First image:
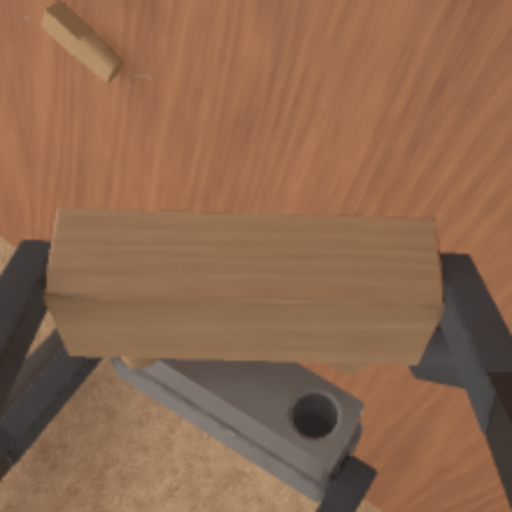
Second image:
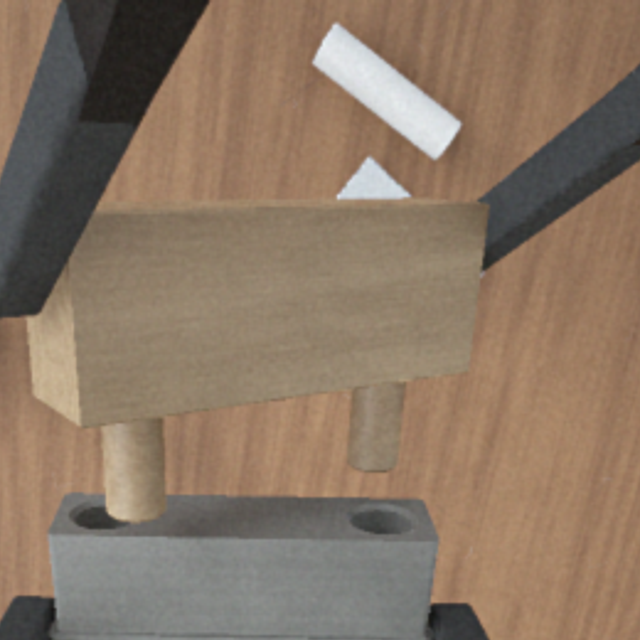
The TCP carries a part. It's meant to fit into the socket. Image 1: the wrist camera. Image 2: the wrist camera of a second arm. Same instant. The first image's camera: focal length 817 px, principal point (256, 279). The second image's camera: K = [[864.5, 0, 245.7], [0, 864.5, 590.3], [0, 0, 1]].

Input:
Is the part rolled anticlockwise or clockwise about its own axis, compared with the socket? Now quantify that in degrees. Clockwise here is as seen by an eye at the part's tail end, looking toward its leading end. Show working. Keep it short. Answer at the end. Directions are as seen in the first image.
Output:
Across its leading end, its midline runs from (121, 350) to (367, 356)
Matched to the socket, that would run from (145, 293) to (351, 418)
So it's rolled about 32° anticlockwise
Answer: Anticlockwise, 32°
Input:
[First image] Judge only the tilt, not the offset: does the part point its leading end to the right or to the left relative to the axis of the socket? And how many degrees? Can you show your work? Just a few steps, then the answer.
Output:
Leading end at (244, 353)
30 mm back along its center line: (245, 279)
If it were straight, that would be at (239, 288)
The difference has a component of 6.8 px to the right
At about 6.18 px/mm, that's 6.8 / 6.18 = 1.1 mm
Its tail end leans asin(1.1 / 30) = 2° that way, so its leading end points to the left
Answer: Left, 2°
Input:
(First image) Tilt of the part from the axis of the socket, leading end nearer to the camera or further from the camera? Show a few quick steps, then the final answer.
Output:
Leading end at (244, 353)
30 mm back along its center line: (245, 279)
If it were straight, that would be at (239, 288)
The difference has a component of 8.3 px further from the camera
At about 5.58 px/mm, that's 8.3 / 5.58 = 1.5 mm
Its tail end leans asin(1.5 / 30) = 3° that way, so its leading end points nearer to the camera
Answer: Nearer
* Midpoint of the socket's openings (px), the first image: (227, 361)
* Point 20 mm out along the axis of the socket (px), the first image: (222, 322)
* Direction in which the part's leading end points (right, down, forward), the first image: [-0.02, 0.48, 0.88]
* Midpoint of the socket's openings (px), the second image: (244, 516)
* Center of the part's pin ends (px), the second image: (263, 487)
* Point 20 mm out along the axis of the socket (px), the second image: (246, 380)
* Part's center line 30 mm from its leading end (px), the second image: (268, 268)
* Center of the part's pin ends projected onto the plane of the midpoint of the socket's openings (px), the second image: (262, 510)
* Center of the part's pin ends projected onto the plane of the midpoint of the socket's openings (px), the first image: (244, 360)
